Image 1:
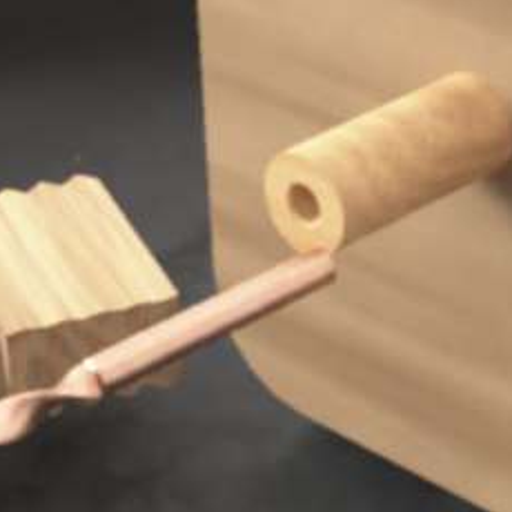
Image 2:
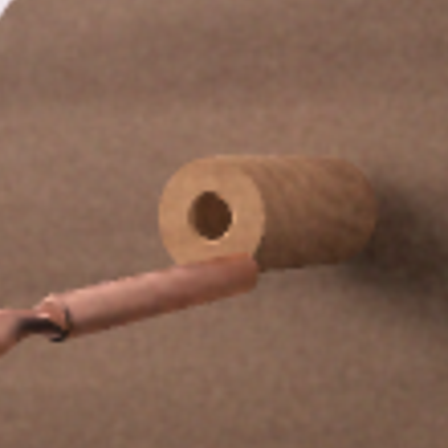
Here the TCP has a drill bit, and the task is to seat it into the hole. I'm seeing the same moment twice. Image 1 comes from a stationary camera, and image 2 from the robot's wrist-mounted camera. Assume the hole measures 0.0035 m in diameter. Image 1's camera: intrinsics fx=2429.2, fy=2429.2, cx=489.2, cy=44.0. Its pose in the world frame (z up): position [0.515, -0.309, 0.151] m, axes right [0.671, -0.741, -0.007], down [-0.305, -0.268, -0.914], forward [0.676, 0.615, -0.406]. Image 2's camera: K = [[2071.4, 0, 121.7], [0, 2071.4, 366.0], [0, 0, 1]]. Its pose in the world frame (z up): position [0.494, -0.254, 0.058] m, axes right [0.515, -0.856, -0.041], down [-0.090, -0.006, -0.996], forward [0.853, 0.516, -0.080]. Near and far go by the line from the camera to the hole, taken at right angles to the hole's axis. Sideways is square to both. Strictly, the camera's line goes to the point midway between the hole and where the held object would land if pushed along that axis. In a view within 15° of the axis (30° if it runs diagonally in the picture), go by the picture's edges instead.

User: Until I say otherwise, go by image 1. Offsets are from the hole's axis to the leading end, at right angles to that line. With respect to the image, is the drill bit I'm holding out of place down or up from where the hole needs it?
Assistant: down

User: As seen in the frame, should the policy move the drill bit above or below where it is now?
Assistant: Above

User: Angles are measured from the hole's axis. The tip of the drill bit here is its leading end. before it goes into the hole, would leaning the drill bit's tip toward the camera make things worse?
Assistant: yes

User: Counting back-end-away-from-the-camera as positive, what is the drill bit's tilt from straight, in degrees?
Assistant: 10 degrees
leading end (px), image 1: x=327, y=263
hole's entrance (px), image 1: x=303, y=205
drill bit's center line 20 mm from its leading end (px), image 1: x=125, y=363
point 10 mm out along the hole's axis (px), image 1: x=214, y=248
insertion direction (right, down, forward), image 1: [0.67, -0.30, 0.68]
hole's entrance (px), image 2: x=210, y=217
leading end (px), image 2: x=244, y=271
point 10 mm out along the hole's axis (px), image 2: x=146, y=221
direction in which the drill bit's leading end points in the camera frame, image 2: [0.62, -0.18, 0.76]
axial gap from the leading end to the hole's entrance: 0.3 mm
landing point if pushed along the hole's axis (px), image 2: x=246, y=271
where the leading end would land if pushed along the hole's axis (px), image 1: x=330, y=261

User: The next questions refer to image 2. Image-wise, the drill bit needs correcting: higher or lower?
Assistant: Higher

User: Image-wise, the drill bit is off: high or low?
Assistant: Low

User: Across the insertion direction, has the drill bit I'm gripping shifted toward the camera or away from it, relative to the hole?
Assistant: It has shifted toward the camera.

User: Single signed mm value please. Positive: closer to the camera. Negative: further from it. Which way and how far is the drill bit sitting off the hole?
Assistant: 2.8
